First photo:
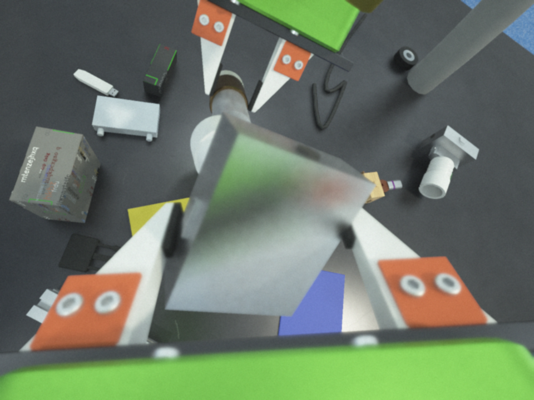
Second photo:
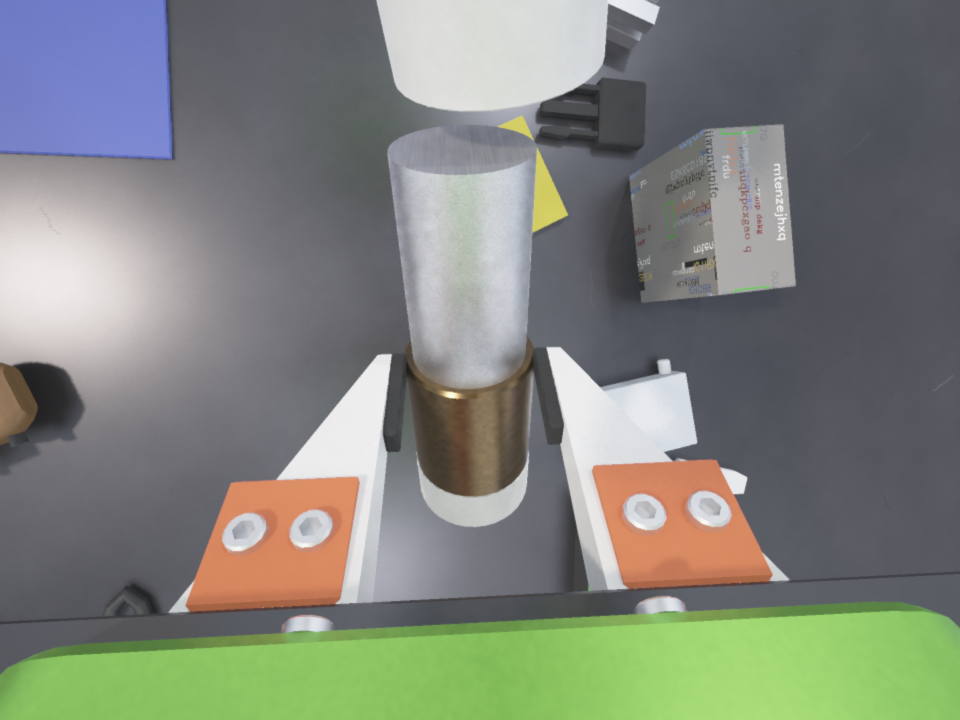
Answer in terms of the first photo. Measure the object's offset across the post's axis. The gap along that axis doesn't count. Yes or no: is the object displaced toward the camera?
No

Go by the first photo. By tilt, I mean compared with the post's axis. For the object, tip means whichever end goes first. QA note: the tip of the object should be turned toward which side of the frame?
Right

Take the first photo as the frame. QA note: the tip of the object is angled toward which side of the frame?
Left

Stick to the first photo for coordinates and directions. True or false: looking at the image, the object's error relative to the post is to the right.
False

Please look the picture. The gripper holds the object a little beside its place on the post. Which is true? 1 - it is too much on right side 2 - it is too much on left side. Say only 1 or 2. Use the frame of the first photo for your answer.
2

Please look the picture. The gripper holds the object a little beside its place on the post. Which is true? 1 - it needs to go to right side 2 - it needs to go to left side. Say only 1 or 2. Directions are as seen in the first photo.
1

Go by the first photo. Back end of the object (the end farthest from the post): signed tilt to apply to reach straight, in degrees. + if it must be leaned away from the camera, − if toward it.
6°

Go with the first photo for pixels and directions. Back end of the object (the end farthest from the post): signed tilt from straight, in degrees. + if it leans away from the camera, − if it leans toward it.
-6°
